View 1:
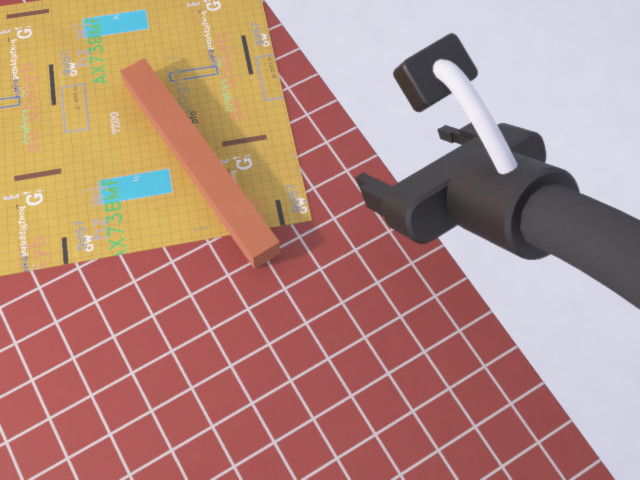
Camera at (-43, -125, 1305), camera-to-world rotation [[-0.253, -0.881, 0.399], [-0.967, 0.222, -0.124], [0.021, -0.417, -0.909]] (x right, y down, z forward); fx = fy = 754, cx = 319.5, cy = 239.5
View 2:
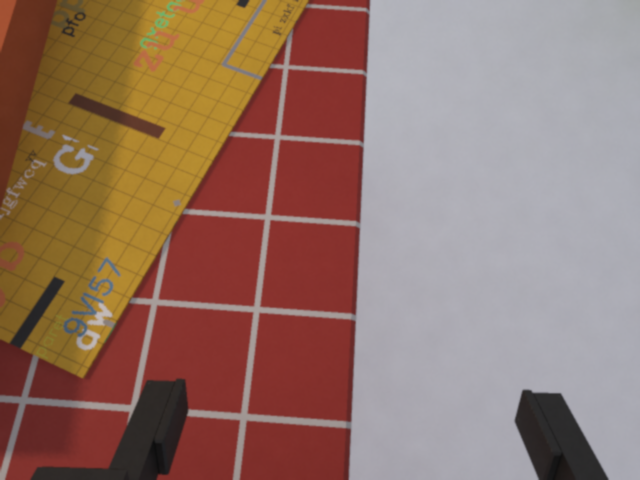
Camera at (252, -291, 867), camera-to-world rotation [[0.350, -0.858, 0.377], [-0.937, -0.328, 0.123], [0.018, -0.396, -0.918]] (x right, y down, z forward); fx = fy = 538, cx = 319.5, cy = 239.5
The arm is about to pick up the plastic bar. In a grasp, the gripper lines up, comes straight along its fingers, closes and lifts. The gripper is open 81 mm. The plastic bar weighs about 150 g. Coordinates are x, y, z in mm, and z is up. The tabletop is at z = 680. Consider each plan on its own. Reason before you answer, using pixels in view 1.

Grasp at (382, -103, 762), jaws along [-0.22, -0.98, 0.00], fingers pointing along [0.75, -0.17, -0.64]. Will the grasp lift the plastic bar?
Open fingertips: (112, 77) and (205, 76)
Their height above the table: 82 mm
Way in: clear.
Between the pads: nothing. They close 68 mm to the side of it.
Answer: No.

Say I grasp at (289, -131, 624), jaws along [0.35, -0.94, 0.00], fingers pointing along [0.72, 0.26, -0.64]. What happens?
Open fingertips: (191, 250) and (260, 209)
Their height above the table: -56 mm
Way in: a finger hits the table at (224, 289).
Answer: A finger hits the table on the way in.
